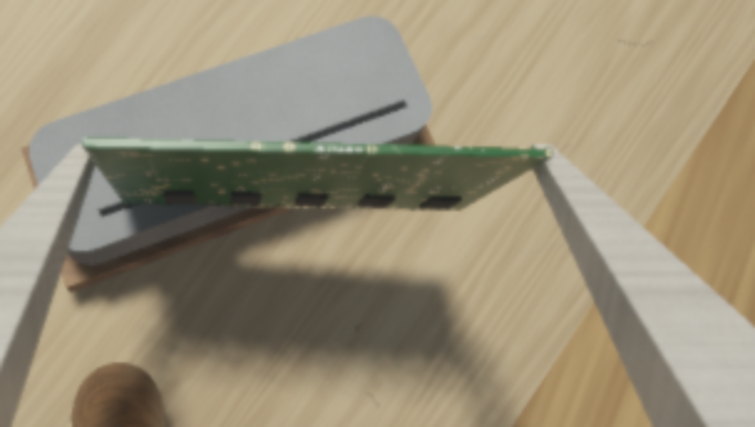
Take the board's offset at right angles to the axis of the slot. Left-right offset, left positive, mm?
-11.1 mm
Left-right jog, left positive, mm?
11.1 mm
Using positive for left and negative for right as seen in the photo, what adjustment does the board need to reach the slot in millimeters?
+11.1 mm
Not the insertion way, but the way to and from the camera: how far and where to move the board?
8.9 mm farther from the camera
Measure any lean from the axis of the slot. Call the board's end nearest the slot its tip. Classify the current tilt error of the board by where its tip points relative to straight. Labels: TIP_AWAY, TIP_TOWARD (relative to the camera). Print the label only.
TIP_AWAY
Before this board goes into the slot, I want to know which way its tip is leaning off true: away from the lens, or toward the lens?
Away from the lens
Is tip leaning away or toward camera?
away
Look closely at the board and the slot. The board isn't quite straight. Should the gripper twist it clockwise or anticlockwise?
anticlockwise
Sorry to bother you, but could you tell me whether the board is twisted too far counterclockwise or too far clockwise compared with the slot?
Clockwise
